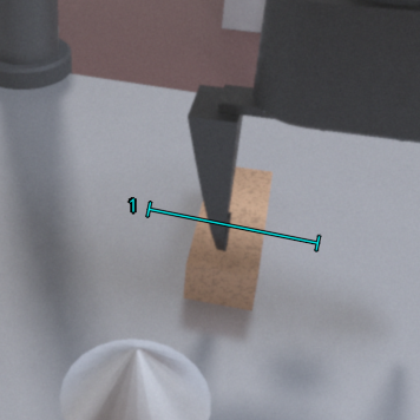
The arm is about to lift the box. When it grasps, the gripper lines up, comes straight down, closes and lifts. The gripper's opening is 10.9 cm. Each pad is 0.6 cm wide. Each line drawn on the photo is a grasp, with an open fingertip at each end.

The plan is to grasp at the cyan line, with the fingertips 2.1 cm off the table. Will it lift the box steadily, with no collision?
Yes
